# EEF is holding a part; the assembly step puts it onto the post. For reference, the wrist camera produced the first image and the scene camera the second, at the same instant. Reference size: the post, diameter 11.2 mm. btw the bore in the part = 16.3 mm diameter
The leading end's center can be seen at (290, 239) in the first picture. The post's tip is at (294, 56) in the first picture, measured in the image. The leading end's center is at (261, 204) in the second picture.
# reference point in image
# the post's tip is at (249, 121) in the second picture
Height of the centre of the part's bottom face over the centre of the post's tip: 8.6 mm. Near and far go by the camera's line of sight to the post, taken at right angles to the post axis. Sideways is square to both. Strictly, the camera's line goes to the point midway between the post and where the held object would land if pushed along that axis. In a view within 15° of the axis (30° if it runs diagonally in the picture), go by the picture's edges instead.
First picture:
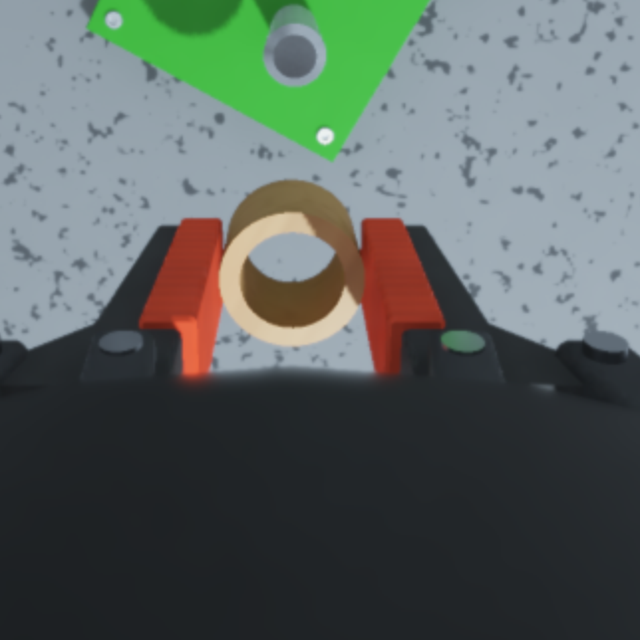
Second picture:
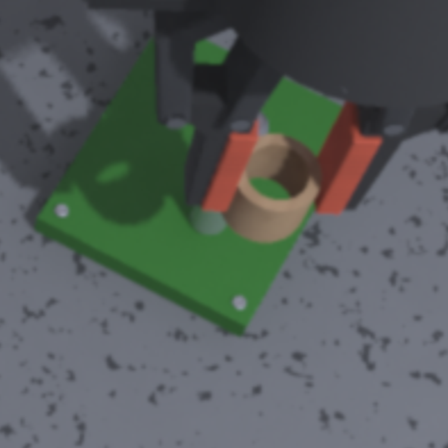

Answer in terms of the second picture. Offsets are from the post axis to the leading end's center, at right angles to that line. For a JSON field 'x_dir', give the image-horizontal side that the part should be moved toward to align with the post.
left
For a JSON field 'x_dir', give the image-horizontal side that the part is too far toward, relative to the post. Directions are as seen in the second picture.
right
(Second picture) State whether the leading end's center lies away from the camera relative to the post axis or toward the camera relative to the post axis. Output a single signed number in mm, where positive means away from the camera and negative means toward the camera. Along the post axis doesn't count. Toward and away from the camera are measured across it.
-28.8
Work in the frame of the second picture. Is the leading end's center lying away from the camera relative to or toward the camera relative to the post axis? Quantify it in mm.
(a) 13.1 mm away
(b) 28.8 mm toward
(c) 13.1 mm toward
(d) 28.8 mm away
b
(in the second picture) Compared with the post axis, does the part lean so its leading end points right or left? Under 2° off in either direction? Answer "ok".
ok
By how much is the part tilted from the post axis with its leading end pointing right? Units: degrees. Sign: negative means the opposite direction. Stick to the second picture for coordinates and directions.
-1.0
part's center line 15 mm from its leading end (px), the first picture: (292, 275)
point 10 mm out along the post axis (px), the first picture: (295, 64)
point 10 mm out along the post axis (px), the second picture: (258, 101)
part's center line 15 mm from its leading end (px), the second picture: (275, 176)
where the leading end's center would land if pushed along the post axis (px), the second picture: (253, 220)
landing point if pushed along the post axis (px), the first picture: (291, 222)
